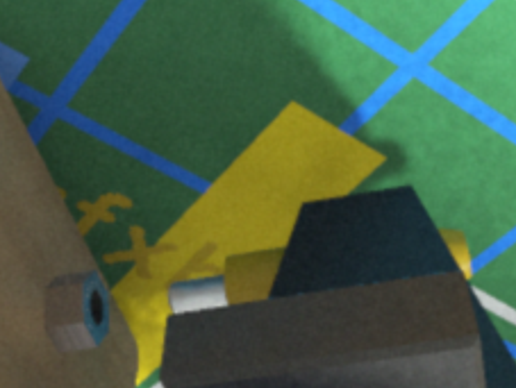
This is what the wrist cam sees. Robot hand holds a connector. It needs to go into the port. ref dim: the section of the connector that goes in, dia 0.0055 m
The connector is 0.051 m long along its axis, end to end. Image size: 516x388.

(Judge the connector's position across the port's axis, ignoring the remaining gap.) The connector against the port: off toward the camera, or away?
away
